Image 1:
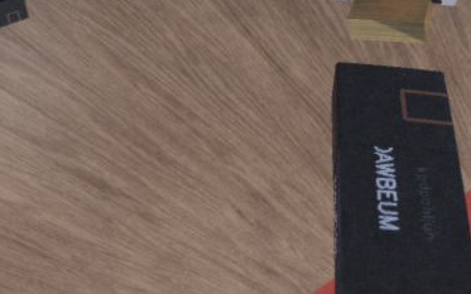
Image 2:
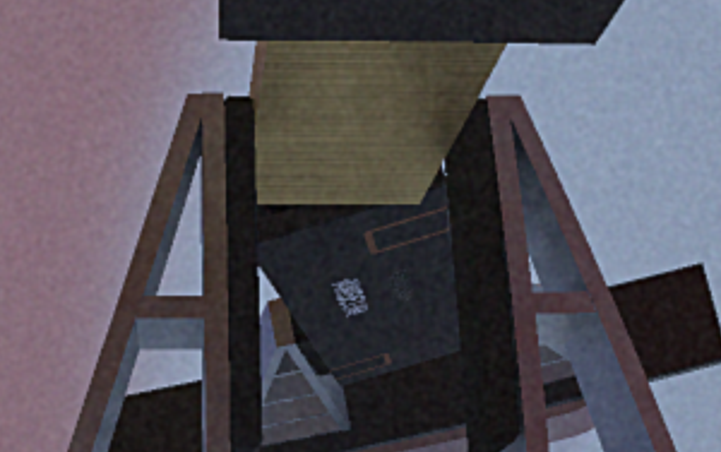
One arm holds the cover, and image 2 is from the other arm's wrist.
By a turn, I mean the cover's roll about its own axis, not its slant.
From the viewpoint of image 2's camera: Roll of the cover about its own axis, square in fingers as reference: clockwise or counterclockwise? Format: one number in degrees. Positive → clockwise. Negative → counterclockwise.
-4
